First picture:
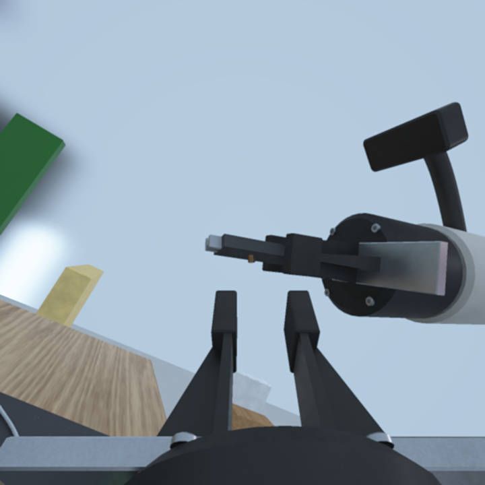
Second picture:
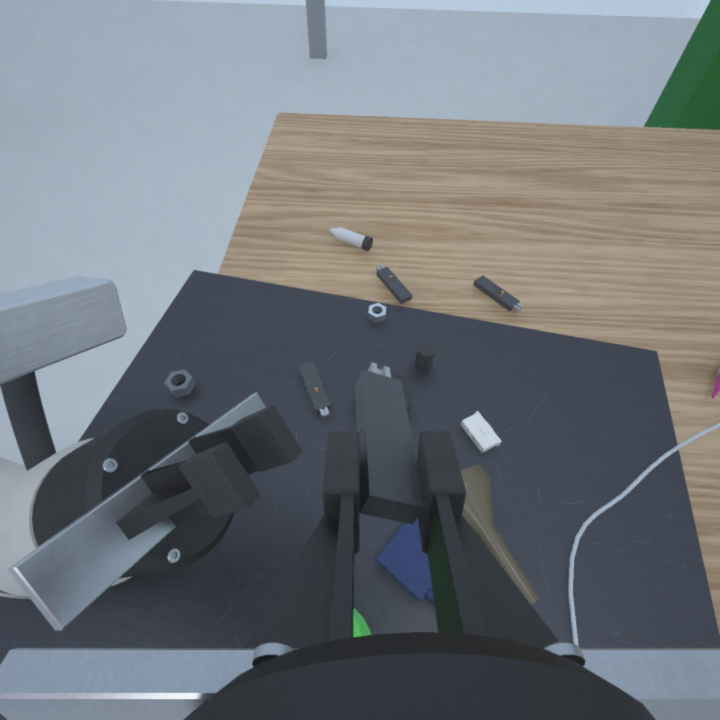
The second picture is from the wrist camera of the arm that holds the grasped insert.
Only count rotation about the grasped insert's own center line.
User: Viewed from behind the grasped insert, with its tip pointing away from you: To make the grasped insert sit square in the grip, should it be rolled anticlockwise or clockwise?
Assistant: anticlockwise
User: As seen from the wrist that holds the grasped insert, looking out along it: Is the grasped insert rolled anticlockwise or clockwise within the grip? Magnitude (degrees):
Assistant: clockwise, 20°
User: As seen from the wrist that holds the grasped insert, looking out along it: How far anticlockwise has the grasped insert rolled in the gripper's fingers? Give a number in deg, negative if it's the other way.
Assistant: -20
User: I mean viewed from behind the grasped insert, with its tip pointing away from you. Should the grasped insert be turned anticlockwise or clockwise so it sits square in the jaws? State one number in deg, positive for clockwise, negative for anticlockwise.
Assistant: -20
